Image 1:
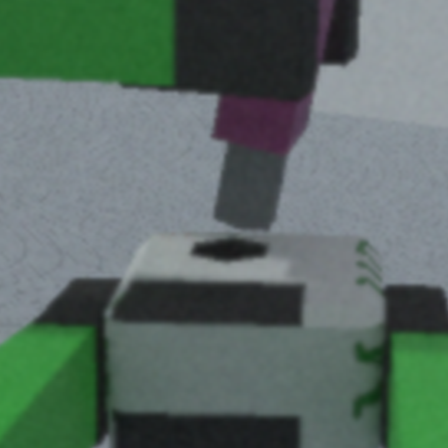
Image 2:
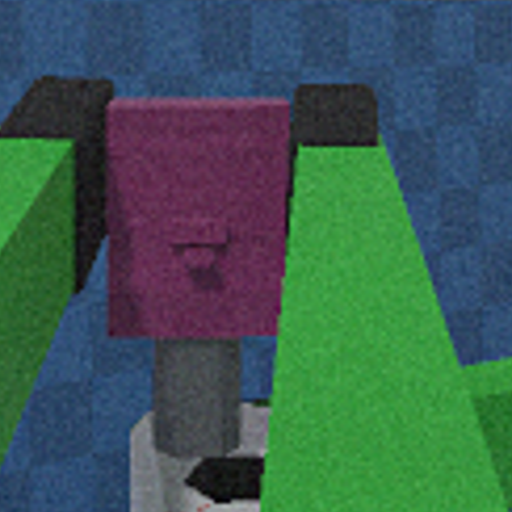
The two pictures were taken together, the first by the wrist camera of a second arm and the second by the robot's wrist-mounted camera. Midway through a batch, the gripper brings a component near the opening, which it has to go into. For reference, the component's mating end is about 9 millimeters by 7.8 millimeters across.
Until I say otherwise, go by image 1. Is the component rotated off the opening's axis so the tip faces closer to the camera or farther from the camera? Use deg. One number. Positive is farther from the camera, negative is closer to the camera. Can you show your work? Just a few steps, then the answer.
Tip at x=243, y=221
10 mm back along its center line: x=257, y=150
If it were straight, that would be at x=243, y=149
The difference has a component of 0.4 px closer to the camera
At about 1.7 px/mm, that's 0.4 / 1.7 = 0.2 mm
Its back end leans asin(0.2 / 10) = 1° that way, so its tip points farther from the camera
Answer: +1
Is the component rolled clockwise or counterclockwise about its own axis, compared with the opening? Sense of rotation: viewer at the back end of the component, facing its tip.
Clockwise
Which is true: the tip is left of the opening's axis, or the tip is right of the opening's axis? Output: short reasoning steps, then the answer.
Tip at x=243, y=221, opening at x=229, y=249
Gap along the axis ≈ 2.8 mm
Pushed straight in, it lands at x=243, y=241
Its miss has a component of 13.8 px right
Scale that way ≈ 7.53 px/mm
Offset = 13.8 / 7.53 = 1.8 mm
Answer: Right
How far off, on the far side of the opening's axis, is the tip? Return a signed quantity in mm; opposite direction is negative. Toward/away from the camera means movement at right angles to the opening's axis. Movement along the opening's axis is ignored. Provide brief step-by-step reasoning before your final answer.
Image 1: tip at x=243, y=221, opening at x=229, y=249
Image 2: tip at x=197, y=448, opening at x=238, y=478
Let g be the gap along the axis, d the offset away from image 1's camera, and s the offset to the right in image 1
s ≈ 1.8 mm
In image 1 it looks 3.9 mm out along the axis: 0.96 g + 0.3 d = 3.9
In image 2 it looks -4.2 mm across the axis (right is positive): -0.98 d - 0.22 s = -4.2
Solving: g = 2.8 mm, d = 3.9 mm
Answer: +3.9
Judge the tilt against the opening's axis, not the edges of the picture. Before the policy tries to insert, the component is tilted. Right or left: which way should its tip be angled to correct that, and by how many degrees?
Right, 11 degrees
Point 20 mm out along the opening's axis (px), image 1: x=229, y=101
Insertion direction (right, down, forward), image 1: [-0.03, 0.96, 0.26]
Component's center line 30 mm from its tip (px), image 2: x=198, y=156
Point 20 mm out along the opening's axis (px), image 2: x=242, y=293
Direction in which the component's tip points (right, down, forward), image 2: [0.00, 1.00, 0.01]
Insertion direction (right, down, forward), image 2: [-0.03, 0.98, 0.19]
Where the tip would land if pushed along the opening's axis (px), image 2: x=197, y=474
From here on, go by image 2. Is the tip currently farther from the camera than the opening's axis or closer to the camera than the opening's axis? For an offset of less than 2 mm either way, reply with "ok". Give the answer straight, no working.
ok
